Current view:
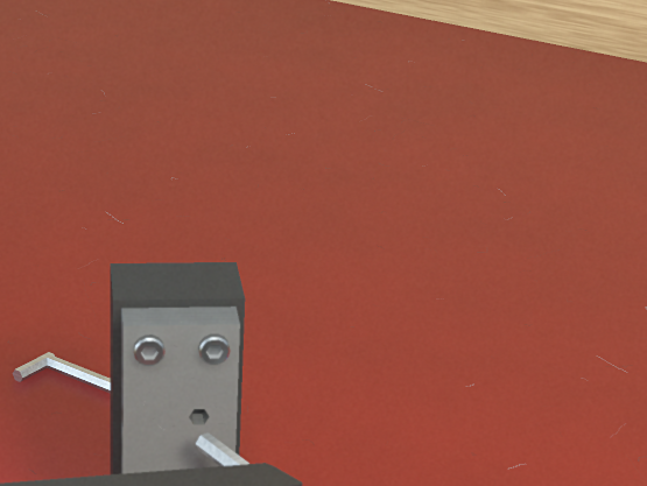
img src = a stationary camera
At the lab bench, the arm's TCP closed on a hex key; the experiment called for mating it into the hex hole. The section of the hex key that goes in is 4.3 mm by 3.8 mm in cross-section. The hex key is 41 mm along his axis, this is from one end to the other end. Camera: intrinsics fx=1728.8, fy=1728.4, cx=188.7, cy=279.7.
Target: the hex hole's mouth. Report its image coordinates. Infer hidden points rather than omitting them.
(199, 416)
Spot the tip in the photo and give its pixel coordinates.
(202, 440)
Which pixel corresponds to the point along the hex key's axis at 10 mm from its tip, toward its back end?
(232, 463)
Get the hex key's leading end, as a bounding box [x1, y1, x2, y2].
[195, 432, 210, 449]
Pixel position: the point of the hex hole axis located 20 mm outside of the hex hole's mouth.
(206, 463)
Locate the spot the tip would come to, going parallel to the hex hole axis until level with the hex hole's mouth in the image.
(198, 417)
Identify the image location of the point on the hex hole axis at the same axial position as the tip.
(202, 440)
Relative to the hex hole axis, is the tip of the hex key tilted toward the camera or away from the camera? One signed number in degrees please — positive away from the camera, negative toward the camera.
-12
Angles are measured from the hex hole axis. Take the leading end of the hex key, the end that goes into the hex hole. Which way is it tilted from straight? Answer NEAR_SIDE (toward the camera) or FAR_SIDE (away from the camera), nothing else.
NEAR_SIDE
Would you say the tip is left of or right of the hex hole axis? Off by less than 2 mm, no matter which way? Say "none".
none
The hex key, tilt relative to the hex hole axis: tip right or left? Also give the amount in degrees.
Left, 33°
